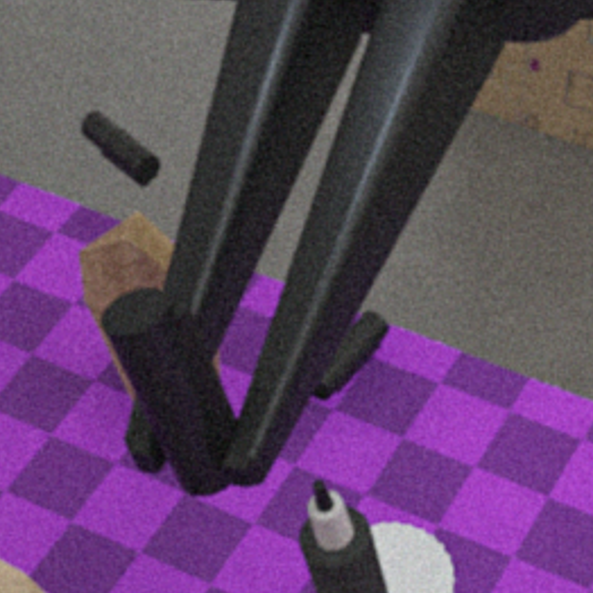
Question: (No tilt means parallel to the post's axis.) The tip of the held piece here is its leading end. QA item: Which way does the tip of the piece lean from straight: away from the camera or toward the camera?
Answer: The tip leans 11° toward the camera.

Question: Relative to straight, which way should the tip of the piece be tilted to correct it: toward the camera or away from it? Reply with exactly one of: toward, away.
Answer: away

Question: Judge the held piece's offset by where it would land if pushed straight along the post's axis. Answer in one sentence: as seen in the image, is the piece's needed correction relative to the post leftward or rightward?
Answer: Its needed correction is rightward.

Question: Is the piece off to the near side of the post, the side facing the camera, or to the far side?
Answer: far

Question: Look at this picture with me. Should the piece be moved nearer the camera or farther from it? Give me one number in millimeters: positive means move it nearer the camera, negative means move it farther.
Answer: +8.0 mm
